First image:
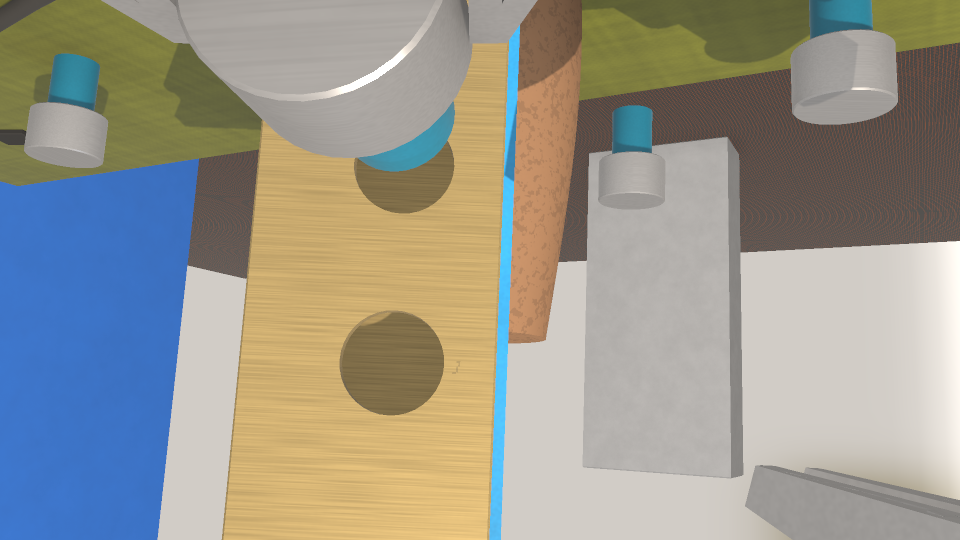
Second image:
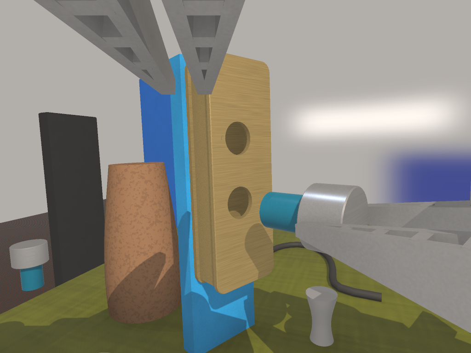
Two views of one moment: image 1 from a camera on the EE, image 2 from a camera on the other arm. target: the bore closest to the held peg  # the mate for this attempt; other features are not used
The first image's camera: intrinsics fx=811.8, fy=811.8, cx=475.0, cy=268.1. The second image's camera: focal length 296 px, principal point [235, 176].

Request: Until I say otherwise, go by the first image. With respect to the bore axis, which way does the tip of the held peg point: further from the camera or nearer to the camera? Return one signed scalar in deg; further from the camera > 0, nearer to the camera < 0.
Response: -3
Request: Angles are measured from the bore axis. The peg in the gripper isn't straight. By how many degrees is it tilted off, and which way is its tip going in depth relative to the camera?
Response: 3°, tip toward the camera
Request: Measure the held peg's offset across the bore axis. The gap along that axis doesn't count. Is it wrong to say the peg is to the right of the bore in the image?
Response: No
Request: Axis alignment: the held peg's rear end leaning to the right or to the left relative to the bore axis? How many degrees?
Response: left, 7°
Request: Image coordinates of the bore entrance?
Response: [404, 164]
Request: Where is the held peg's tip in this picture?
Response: [397, 115]
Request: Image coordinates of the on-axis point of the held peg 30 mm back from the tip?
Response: [339, 17]
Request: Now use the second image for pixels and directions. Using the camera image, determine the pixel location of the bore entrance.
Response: [240, 202]
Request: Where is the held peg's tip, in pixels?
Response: [270, 209]
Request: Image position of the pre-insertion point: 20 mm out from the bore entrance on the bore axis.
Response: [267, 207]
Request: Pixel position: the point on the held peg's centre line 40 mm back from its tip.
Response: [353, 222]
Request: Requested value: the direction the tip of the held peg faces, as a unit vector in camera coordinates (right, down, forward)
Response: [-0.74, -0.05, 0.67]
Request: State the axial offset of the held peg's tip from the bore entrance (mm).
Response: 23 mm
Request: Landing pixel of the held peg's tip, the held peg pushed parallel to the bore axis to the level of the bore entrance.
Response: [239, 203]
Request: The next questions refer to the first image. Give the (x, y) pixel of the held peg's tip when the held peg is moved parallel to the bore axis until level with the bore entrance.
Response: [409, 162]
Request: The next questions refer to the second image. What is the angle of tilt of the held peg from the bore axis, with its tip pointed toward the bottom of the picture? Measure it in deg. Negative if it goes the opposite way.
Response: +2
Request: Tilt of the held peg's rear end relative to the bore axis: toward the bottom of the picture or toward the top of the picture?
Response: up
